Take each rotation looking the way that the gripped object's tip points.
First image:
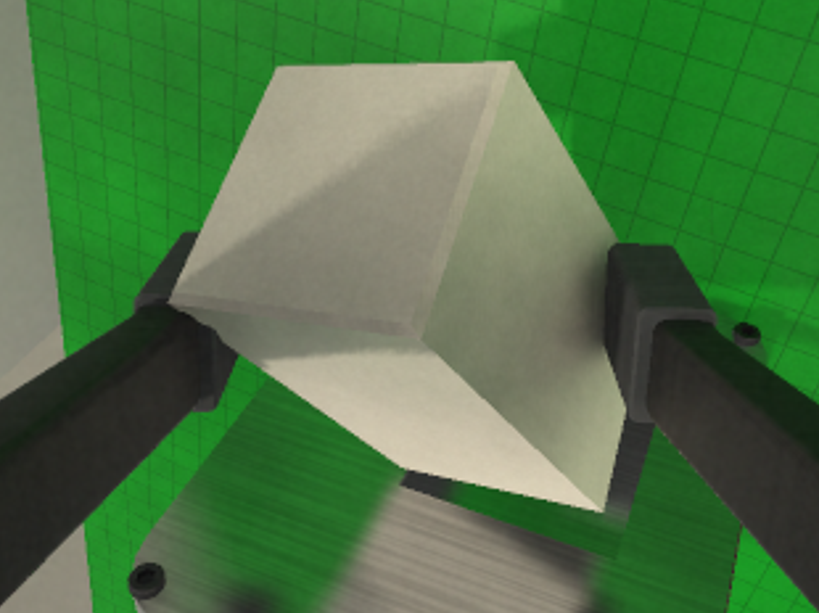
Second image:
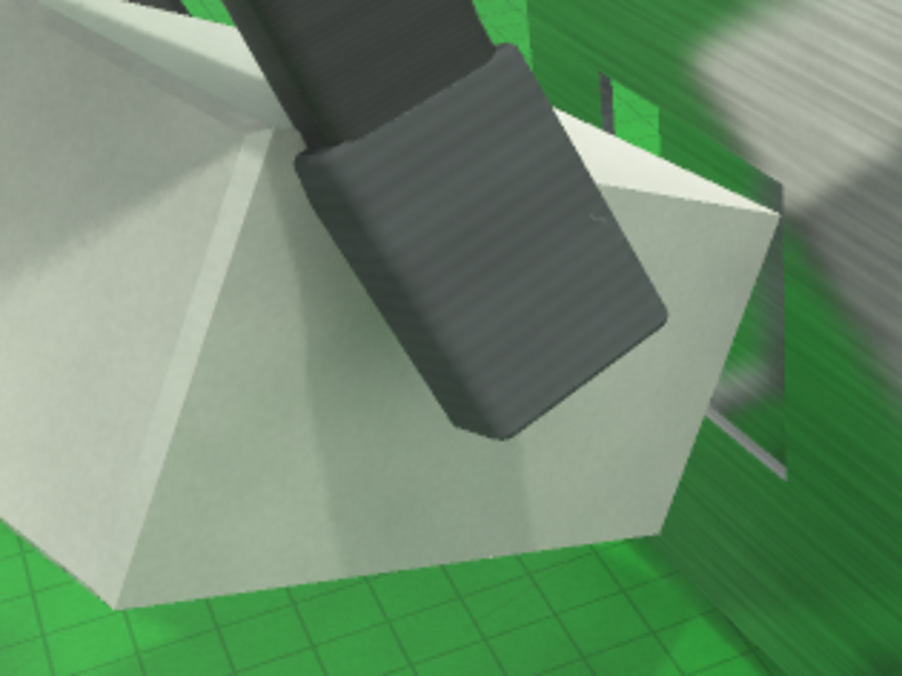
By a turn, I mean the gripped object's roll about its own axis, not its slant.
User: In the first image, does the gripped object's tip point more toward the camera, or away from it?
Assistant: Away
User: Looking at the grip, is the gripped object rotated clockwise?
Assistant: Yes
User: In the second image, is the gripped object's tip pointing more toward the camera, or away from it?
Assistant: Away
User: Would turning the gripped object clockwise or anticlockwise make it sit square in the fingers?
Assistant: Anticlockwise
